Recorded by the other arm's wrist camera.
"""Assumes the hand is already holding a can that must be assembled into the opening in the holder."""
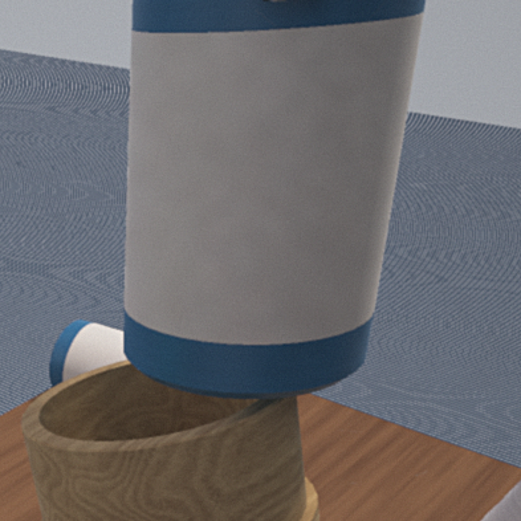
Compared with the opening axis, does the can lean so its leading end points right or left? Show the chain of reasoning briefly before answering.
Leading end at [239, 357]
50 mm back along its center line: [266, 73]
If it were straight, that would be at [205, 81]
The difference has a component of 60.2 px right
At about 6.34 px/mm, that's 60.2 / 6.34 = 9.5 mm
Its back end leans asin(9.5 / 50) = 11° that way, so its leading end points left
Answer: Left
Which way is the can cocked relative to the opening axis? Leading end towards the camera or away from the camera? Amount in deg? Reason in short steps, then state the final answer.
If it were straight, the can would be seen about 72° from end-on
It's seen about 69° from end-on
Its back end leans 72 - 69 = 3° towards the camera, so its leading end points away from the camera
Answer: Away, 3°
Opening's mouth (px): [151, 393]
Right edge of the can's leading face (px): [350, 356]
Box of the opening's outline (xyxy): [38, 353, 272, 441]
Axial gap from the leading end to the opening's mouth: 4.2 mm
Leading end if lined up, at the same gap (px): [148, 374]
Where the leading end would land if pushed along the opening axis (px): [242, 377]
